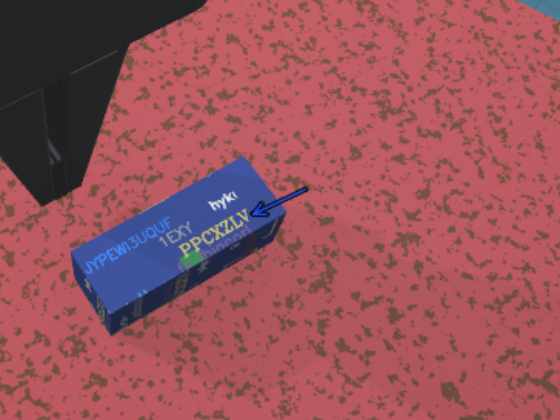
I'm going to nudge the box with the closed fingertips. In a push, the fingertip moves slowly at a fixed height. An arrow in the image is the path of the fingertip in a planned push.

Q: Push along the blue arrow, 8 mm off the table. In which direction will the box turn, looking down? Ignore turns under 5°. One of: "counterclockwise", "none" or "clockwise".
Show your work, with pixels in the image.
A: The push goes from (305, 189) to (253, 214).
In the image, it goes mostly left.
The center of mass is at (177, 246). Projected to the push's height, it's at (176, 250).
The push's line passes through the center of mass.
Pushing left, through the center of mass, slides it with almost no turn.
Answer: none
